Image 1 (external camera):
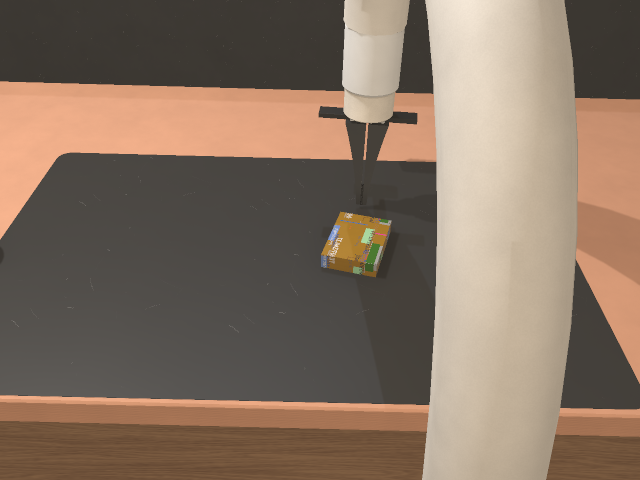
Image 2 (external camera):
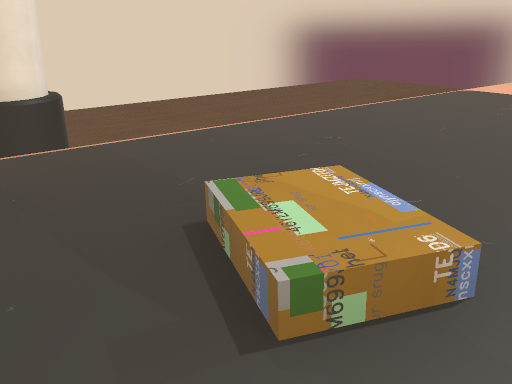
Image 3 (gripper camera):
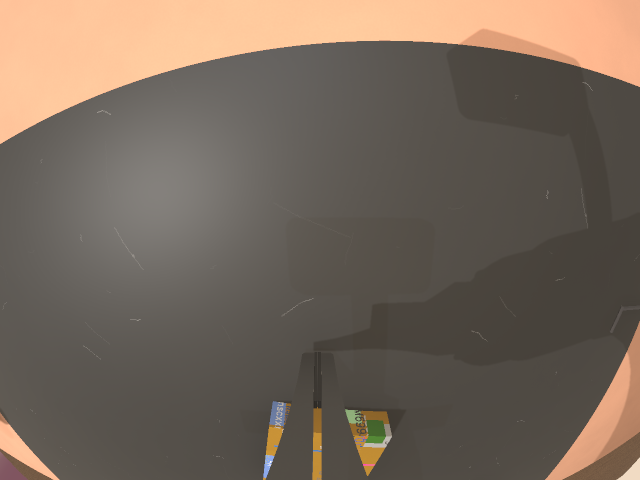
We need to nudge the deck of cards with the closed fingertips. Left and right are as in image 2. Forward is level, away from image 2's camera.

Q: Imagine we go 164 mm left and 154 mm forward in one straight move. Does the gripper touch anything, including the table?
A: Yes
